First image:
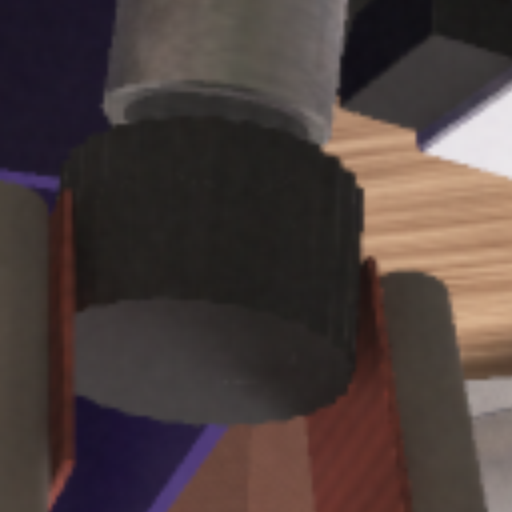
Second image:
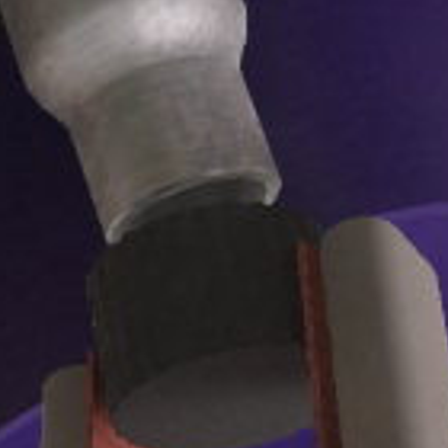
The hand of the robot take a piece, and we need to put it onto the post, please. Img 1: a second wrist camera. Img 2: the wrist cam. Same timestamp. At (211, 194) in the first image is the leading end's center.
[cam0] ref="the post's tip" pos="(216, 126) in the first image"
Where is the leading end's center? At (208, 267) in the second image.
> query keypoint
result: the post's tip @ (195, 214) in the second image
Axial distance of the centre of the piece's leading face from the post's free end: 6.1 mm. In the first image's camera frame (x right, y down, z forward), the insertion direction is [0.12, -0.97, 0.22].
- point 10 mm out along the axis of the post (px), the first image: (200, 244)
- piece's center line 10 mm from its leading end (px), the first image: (201, 307)
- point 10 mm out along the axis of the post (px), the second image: (227, 303)
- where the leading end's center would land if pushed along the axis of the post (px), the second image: (188, 213)
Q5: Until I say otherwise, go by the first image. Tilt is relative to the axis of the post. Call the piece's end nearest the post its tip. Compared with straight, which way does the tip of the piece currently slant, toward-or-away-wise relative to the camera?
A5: Away from the camera
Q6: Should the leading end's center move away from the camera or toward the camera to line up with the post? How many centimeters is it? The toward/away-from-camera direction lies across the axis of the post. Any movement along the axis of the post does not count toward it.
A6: 0.13 cm away
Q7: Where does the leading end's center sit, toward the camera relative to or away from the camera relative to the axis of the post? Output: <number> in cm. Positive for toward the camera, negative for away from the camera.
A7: 0.13
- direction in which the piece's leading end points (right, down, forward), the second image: [-0.20, -0.89, 0.41]
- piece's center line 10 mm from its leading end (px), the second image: (227, 356)
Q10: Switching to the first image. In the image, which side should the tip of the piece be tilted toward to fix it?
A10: Right
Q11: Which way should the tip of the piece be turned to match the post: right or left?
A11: Right
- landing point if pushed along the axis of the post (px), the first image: (221, 121)
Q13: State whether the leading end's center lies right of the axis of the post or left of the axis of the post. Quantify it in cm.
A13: 0.03 cm right
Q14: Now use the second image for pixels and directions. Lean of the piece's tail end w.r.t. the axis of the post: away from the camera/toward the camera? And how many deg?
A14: 10° toward
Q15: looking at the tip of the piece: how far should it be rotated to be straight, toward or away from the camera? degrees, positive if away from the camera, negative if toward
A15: -10°
